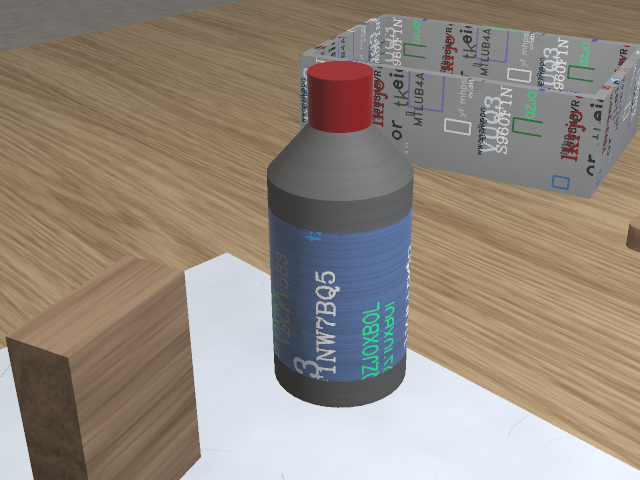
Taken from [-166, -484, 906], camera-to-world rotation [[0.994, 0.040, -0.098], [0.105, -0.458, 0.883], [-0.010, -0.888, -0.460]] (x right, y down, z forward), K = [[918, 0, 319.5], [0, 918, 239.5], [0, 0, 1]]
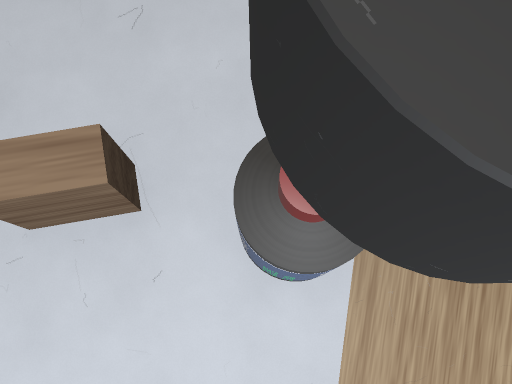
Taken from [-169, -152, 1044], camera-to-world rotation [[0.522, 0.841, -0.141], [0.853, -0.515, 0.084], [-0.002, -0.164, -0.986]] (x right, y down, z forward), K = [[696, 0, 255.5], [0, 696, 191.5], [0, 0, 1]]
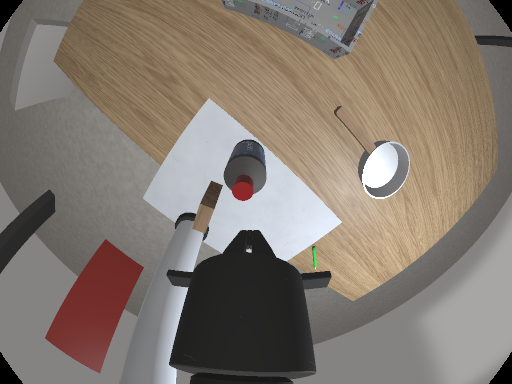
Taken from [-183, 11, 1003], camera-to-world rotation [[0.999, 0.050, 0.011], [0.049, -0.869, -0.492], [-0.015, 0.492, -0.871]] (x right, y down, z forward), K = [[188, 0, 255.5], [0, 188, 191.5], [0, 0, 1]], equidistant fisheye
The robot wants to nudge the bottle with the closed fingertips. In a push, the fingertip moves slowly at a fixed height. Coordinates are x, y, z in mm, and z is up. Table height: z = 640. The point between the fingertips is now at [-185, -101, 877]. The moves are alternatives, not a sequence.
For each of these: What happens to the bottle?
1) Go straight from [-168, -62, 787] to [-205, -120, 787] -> It starts to tip over.
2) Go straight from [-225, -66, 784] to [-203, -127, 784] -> It starts to tip over.
